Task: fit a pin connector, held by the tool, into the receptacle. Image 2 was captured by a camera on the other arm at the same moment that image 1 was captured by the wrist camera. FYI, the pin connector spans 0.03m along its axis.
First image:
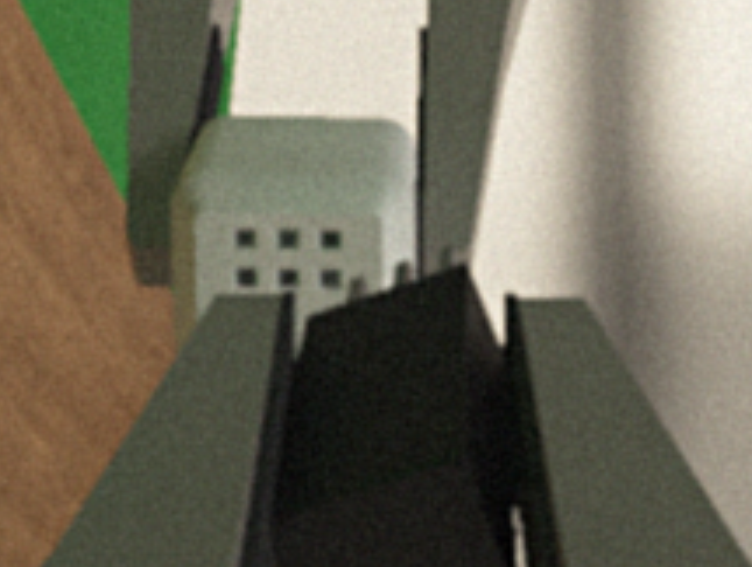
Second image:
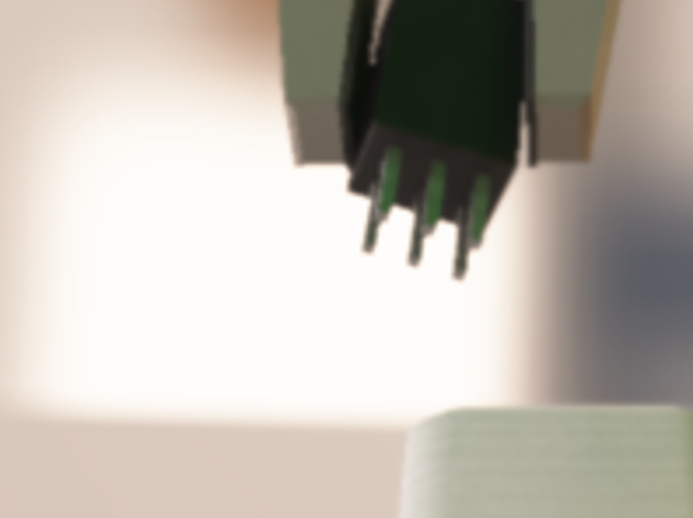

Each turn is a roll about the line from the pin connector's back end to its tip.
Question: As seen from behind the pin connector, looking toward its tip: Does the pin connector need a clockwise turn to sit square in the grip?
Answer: yes
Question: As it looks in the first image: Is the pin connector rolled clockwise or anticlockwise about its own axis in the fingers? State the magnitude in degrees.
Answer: anticlockwise, 22°
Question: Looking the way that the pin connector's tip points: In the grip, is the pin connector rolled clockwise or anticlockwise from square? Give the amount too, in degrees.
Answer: anticlockwise, 22°
